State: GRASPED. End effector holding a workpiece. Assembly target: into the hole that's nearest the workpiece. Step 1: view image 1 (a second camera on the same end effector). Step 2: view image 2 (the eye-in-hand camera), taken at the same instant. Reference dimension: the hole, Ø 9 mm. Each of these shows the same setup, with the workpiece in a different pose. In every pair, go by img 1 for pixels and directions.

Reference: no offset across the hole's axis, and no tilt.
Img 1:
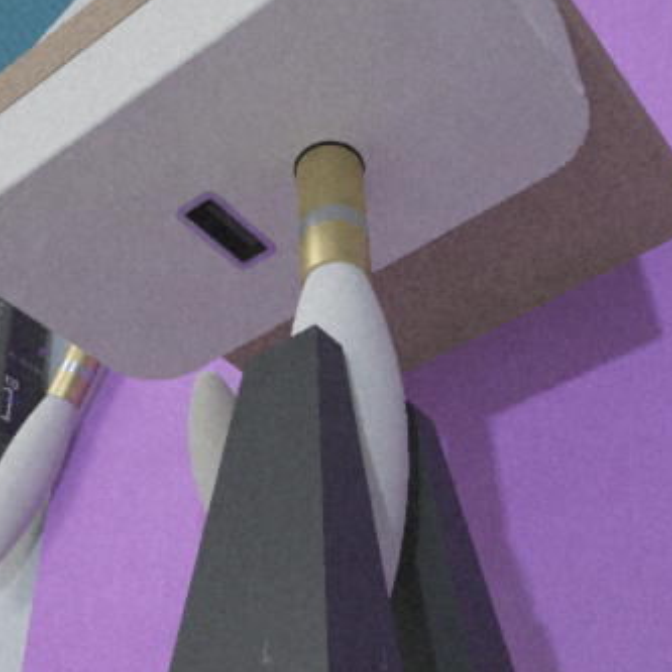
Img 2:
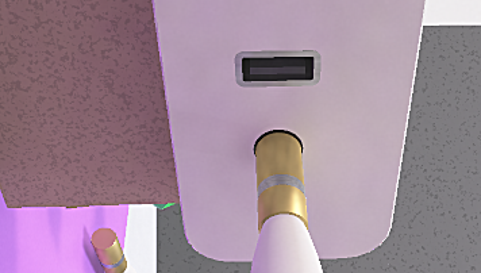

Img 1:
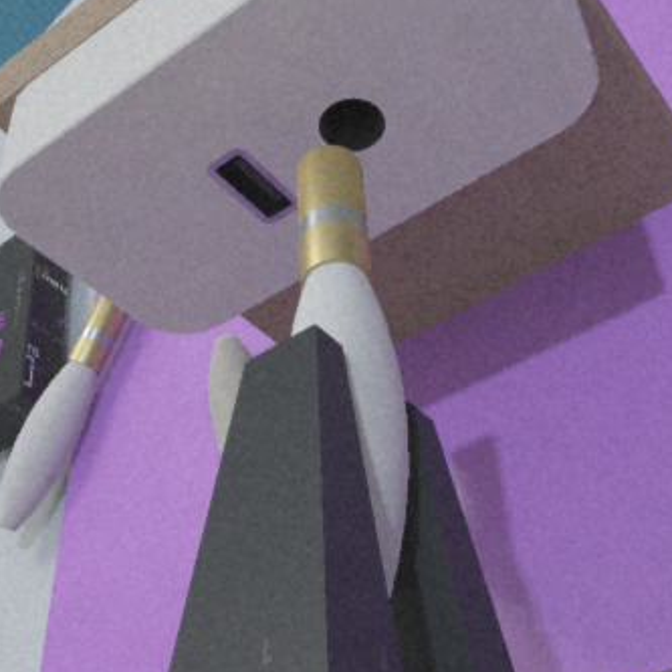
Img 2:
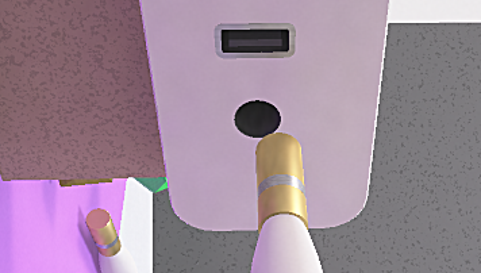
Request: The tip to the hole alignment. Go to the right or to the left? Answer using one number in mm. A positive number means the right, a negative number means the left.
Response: 3.5

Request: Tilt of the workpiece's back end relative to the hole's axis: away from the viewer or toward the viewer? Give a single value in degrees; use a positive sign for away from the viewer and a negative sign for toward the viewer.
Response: 0
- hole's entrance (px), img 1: (352, 125)

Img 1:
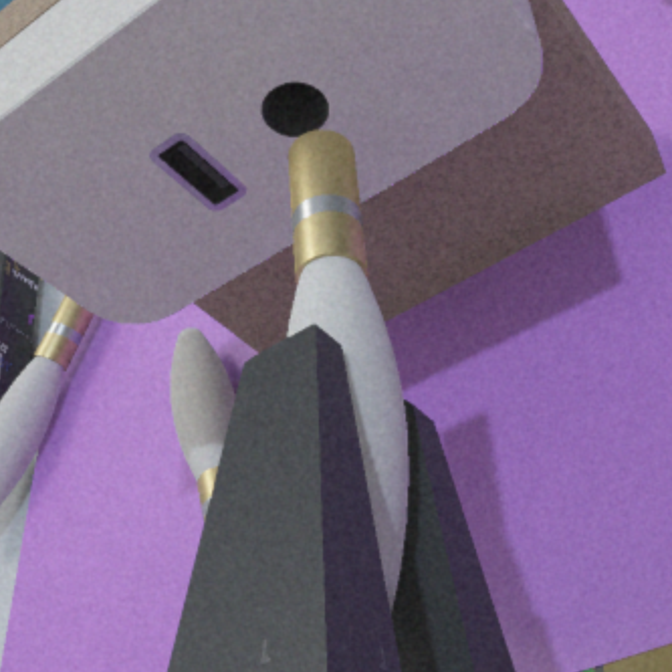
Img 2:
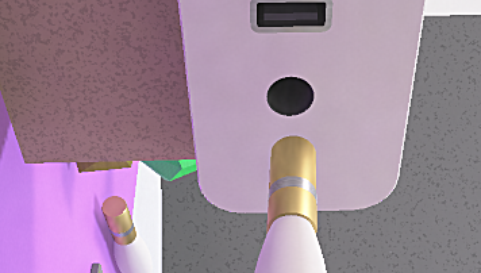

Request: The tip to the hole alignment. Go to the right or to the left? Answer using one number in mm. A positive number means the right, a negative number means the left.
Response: -3.2

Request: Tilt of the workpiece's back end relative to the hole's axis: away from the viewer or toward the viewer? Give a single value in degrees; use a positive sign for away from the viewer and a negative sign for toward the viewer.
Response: 4
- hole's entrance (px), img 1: (295, 110)
